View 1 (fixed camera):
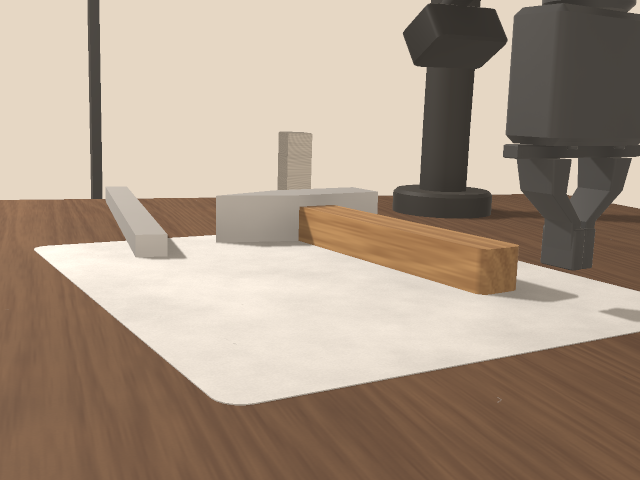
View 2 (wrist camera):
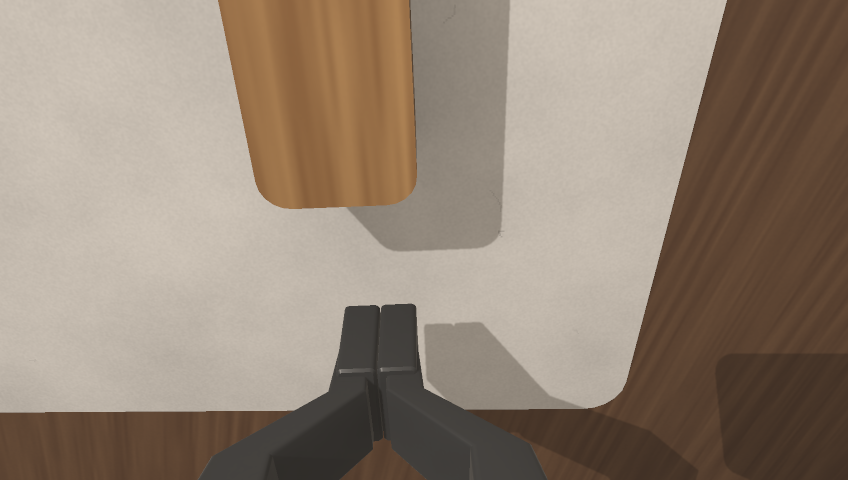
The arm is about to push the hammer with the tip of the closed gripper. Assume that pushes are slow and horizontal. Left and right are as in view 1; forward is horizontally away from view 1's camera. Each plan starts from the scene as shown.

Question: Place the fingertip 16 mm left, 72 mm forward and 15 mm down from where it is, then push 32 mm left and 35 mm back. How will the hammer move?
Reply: It slides, and turns clockwise by about 15° (seen from above).

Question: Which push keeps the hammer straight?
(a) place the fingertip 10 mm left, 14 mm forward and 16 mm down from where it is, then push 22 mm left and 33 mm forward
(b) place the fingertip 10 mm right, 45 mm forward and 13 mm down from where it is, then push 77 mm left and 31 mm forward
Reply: (a)

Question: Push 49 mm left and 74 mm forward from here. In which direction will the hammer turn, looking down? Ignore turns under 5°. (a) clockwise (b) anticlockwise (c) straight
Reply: c

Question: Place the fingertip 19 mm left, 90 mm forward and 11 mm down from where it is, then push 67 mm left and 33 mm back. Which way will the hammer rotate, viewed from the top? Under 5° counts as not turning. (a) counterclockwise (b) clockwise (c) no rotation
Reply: b

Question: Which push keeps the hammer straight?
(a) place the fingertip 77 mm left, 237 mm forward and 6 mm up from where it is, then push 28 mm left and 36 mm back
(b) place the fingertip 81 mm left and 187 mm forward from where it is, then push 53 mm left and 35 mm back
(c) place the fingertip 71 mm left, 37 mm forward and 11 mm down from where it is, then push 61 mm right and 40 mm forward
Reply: (a)

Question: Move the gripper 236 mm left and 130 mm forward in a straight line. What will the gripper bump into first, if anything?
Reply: The hammer

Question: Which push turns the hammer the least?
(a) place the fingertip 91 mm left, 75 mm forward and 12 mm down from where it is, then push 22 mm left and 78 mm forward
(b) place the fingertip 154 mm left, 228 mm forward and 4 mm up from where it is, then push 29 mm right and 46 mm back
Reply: (b)

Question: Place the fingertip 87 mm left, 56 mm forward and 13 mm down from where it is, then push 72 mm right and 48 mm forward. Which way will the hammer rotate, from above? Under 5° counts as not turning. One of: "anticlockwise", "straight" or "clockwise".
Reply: anticlockwise

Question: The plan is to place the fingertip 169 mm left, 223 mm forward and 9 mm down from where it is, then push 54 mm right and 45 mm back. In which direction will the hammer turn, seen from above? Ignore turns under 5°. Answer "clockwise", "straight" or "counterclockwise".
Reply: straight

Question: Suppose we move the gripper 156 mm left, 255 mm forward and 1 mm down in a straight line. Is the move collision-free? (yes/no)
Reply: no

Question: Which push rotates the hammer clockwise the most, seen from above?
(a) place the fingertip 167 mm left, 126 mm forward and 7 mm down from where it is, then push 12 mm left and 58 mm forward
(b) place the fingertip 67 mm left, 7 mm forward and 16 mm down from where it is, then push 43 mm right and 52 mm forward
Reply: (a)

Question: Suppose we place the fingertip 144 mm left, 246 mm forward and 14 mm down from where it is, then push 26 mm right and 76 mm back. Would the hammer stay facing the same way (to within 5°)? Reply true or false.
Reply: true
